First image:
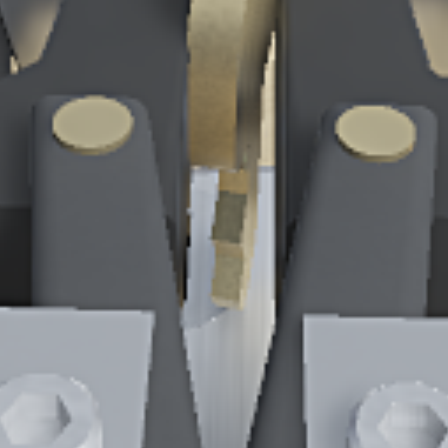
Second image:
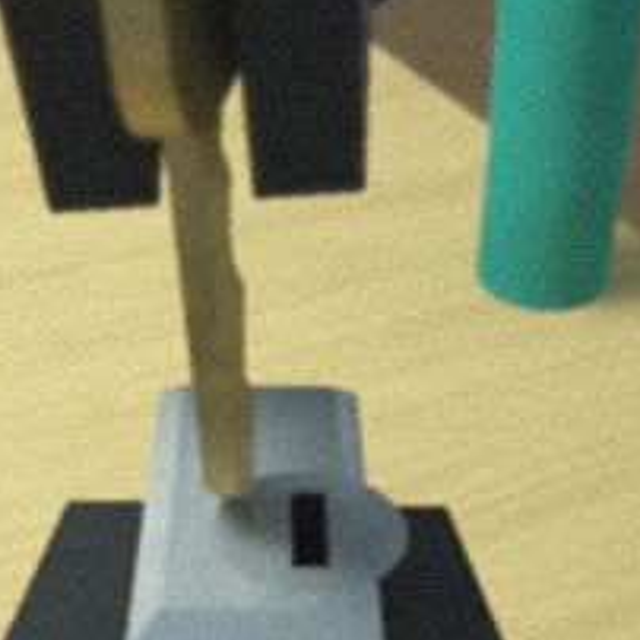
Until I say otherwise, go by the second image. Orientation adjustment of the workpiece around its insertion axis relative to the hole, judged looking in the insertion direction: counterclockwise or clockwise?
counterclockwise
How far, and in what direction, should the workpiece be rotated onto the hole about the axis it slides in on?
10 degrees counterclockwise
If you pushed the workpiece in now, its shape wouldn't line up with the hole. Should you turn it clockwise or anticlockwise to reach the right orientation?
Turn it anticlockwise.
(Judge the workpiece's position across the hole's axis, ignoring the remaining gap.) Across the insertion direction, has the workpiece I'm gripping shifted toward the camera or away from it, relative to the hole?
It has shifted away from the camera.
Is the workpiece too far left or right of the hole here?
left
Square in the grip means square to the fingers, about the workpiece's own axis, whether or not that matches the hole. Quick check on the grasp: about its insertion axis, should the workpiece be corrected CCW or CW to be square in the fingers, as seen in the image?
CCW
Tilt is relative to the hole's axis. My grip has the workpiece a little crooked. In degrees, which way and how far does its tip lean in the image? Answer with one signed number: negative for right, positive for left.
-5°
